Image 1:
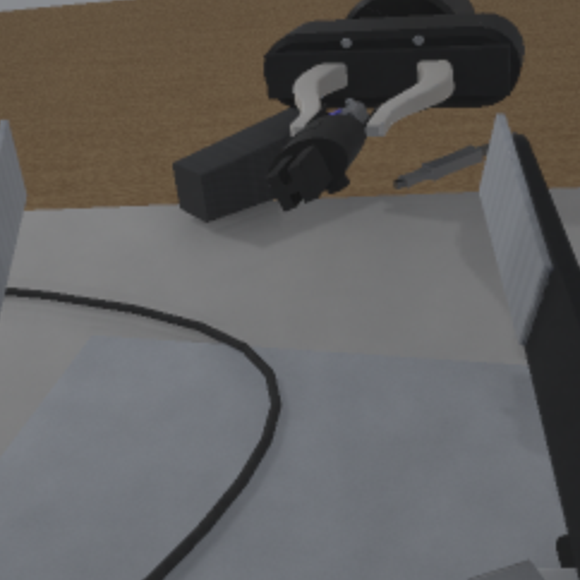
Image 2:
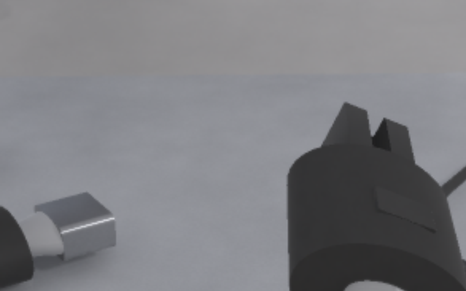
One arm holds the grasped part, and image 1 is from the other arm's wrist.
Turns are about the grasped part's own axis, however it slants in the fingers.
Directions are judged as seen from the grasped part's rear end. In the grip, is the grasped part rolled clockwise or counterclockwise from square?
Clockwise

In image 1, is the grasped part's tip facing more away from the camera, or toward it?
Toward
